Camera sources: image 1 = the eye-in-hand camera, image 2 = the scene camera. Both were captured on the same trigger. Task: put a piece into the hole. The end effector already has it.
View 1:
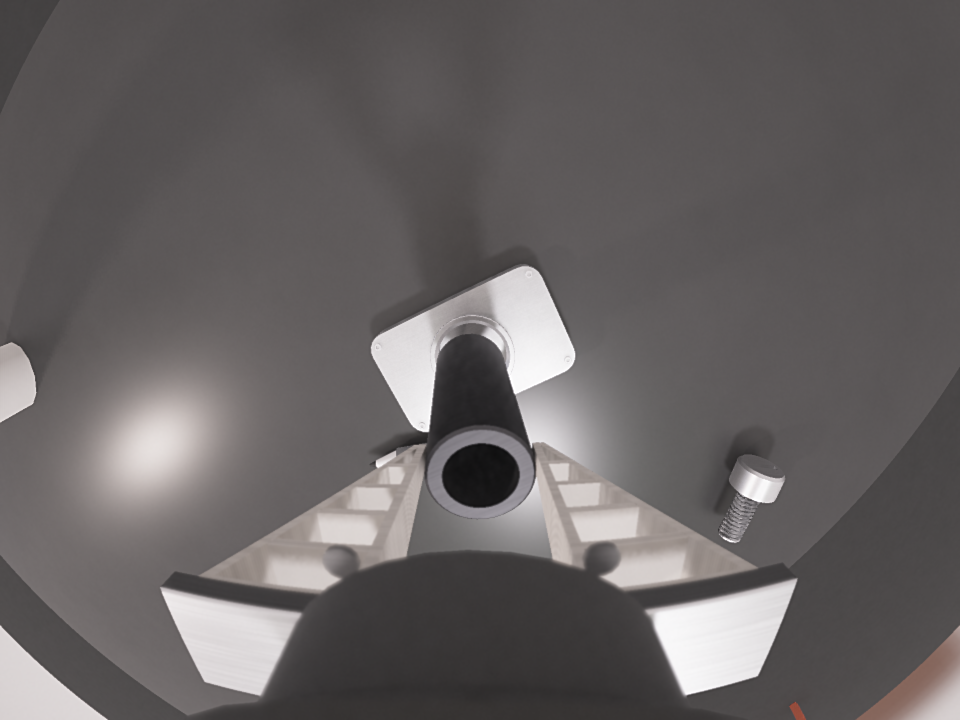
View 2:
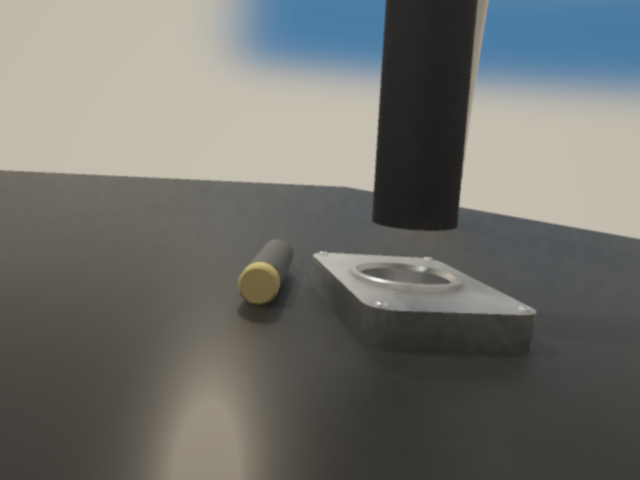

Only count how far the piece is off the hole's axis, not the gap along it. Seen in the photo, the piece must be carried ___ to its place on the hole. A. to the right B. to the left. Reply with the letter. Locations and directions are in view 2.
B
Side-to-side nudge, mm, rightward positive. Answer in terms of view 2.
-1.2 mm
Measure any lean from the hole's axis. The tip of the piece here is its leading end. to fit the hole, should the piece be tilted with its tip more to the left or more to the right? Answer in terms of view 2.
left
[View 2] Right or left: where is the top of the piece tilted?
left
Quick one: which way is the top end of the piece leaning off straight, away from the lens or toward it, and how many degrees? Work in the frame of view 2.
Toward the lens, 3°
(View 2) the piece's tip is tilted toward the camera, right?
no
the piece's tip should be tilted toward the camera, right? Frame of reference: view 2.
yes
